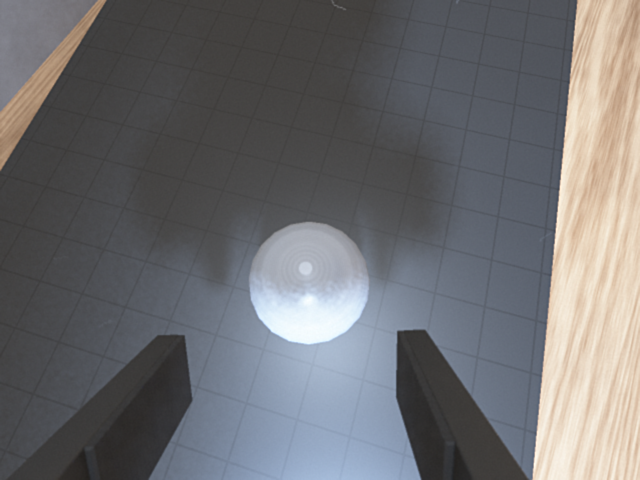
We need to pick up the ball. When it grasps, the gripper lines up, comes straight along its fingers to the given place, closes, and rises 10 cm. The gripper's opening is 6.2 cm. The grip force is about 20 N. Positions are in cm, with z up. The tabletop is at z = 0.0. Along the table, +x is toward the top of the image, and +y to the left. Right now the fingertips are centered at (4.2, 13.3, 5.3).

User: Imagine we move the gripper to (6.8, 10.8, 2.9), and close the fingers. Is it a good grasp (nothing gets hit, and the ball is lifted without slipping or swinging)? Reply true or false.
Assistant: false

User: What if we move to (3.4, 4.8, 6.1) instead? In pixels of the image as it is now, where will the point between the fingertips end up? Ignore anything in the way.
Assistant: (611, 396)

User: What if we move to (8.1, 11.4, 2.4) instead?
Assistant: (349, 261)

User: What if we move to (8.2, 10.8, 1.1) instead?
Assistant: (360, 266)

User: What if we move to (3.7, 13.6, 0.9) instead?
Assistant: (297, 373)

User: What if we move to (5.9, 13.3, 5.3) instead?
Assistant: (293, 307)

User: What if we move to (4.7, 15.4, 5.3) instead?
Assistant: (225, 346)
